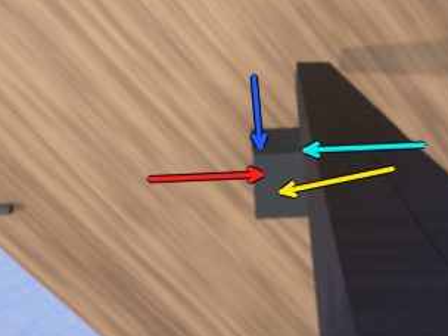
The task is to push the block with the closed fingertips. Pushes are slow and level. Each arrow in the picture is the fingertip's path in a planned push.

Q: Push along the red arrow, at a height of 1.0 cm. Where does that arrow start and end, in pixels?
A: From [149, 179] to [261, 174]

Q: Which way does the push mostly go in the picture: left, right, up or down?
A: right

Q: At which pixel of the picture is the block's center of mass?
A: [284, 171]

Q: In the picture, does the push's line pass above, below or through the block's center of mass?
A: Through it

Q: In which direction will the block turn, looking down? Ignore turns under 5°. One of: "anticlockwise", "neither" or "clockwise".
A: neither
